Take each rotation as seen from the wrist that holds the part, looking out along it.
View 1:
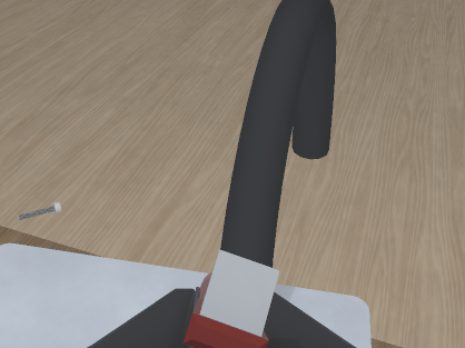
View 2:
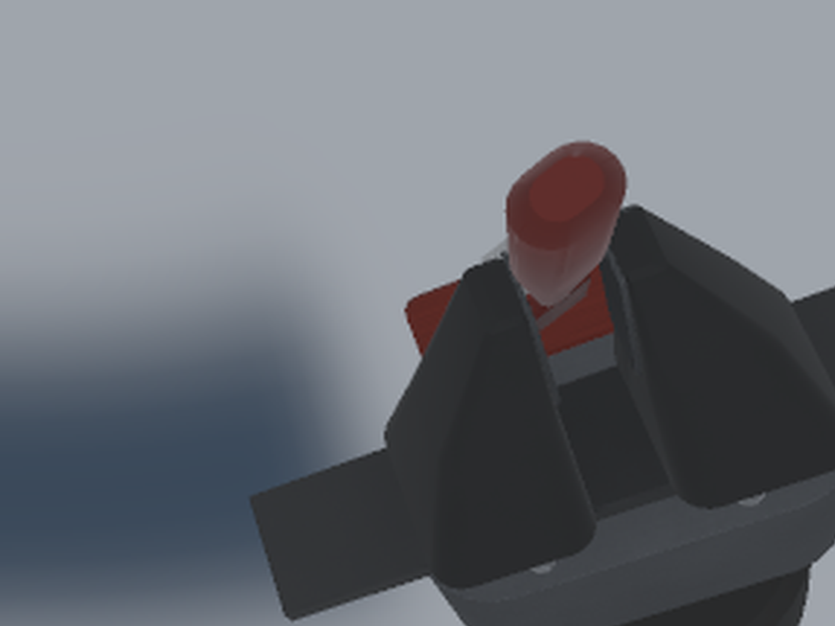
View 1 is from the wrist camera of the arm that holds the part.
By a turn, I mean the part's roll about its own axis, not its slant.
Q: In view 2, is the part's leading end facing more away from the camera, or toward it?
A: toward
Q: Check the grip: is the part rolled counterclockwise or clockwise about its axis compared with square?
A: clockwise
